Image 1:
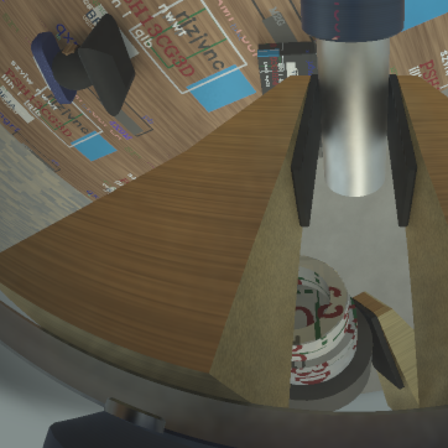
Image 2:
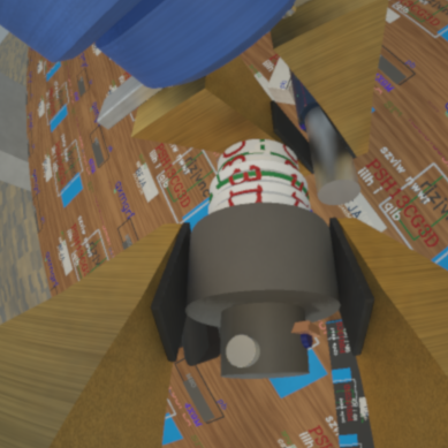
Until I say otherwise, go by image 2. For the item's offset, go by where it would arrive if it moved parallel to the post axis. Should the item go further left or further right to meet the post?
right
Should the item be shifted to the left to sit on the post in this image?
No
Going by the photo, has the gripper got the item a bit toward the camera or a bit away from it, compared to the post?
A bit toward the camera, 28 mm.
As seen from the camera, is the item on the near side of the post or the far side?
near
